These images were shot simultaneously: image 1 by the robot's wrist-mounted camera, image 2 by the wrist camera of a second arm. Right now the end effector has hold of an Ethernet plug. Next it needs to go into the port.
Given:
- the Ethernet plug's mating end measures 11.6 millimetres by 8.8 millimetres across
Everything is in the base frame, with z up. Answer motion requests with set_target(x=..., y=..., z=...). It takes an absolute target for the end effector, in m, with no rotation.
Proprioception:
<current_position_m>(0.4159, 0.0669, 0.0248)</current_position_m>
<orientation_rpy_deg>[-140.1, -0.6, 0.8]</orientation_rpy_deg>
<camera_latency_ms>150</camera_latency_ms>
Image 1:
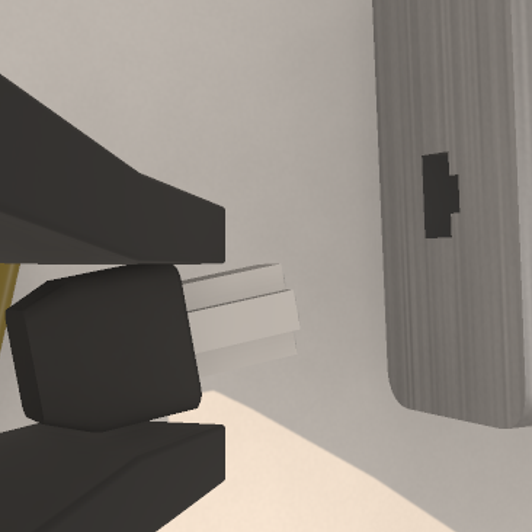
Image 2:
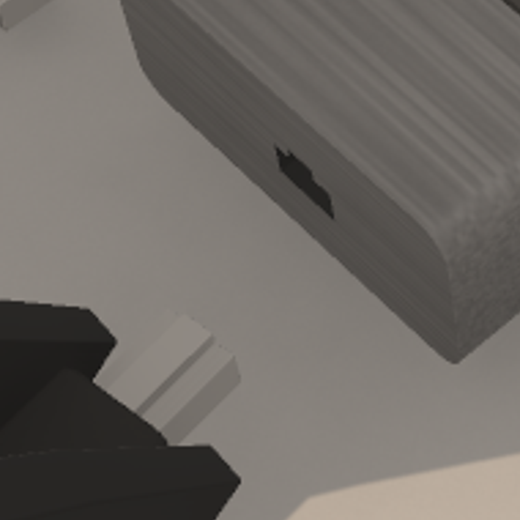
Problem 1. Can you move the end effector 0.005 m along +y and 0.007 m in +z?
set_target(x=0.4159, y=0.0719, z=0.0318)

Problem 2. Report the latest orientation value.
[-140.1, -0.6, 0.8]
